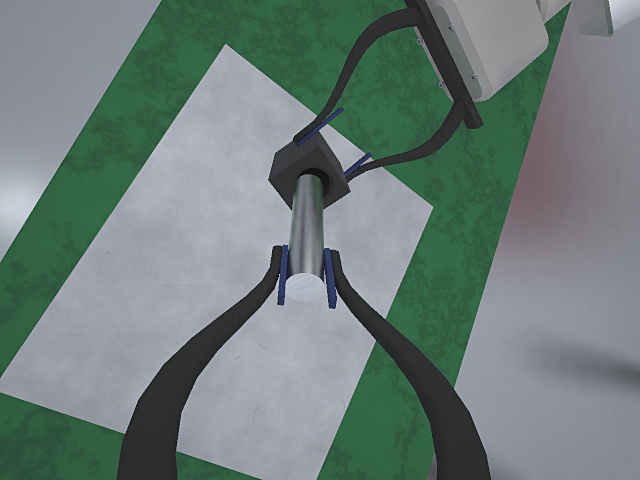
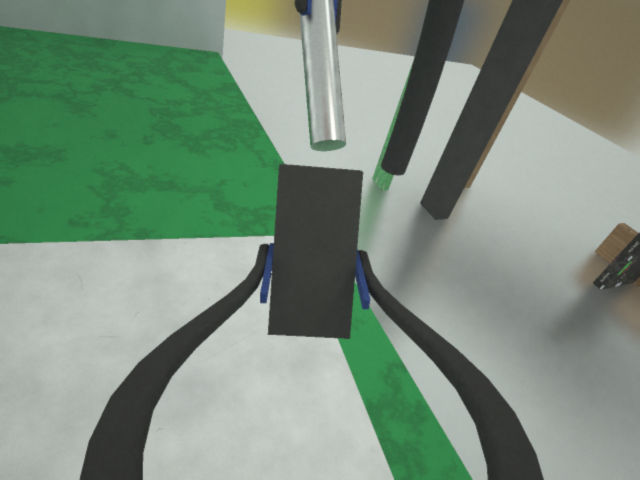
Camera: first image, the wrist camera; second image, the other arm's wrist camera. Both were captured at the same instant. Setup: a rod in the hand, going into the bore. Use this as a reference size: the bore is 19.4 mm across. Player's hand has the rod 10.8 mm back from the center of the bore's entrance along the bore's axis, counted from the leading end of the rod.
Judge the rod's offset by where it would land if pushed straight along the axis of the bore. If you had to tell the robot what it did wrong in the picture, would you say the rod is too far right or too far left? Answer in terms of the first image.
I'd say it's too far left.

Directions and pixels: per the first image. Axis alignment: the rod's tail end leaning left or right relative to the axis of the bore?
left

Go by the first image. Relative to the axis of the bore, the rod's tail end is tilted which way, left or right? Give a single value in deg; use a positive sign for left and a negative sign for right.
3

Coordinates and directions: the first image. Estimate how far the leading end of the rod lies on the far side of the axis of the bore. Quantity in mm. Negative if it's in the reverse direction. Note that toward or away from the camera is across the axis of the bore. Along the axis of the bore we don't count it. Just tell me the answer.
-3

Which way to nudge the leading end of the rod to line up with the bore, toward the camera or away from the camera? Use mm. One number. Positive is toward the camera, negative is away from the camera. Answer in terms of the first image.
-3

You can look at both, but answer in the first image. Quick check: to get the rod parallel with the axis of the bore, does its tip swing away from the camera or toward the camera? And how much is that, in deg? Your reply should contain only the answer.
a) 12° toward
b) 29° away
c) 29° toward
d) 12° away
d

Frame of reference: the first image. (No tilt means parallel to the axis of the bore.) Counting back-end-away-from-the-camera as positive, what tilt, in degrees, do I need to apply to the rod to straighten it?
-12 degrees
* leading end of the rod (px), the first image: [308, 187]
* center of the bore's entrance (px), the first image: [313, 185]
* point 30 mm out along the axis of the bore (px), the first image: [315, 204]
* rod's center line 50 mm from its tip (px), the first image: [306, 245]
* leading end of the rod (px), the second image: [328, 145]
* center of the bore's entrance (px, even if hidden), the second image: [317, 171]
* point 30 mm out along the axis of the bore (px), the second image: [322, 97]
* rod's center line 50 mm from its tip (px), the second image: [318, 30]
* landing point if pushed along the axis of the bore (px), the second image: [326, 171]
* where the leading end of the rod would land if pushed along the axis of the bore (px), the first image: [308, 180]
